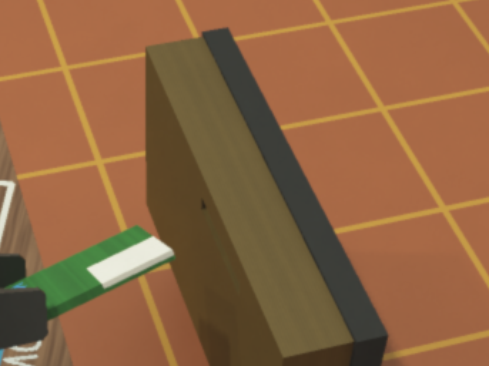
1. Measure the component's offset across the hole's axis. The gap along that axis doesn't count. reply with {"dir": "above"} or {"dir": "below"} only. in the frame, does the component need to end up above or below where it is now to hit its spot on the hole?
{"dir": "below"}

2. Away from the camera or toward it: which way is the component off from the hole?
away

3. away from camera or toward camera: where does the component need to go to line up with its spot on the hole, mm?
toward camera, 2.2 mm

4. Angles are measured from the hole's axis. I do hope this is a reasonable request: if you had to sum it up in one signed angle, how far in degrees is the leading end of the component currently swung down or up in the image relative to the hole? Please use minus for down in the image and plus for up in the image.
+14.0°

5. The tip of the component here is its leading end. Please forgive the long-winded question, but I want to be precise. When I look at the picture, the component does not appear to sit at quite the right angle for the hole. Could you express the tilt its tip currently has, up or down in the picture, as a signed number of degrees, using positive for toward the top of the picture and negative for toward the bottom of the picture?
+14.0°

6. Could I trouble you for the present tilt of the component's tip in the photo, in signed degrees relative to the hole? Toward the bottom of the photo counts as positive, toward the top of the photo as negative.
-14.0°
